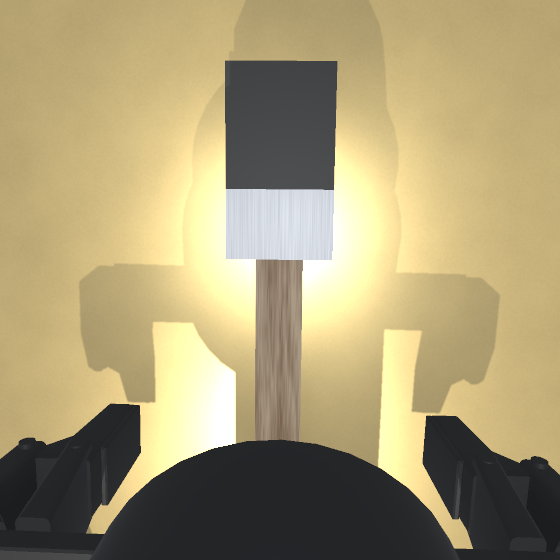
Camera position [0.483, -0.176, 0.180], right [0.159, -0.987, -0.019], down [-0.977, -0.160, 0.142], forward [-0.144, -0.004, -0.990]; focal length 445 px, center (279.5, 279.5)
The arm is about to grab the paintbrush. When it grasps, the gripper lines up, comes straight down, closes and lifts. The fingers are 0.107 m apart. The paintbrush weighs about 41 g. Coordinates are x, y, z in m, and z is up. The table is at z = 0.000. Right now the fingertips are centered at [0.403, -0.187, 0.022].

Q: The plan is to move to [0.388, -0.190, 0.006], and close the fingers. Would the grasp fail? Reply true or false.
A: false

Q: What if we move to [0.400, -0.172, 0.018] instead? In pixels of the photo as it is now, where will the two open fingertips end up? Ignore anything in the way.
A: [103, 424] and [380, 434]

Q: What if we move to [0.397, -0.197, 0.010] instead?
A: [173, 431] and [437, 440]
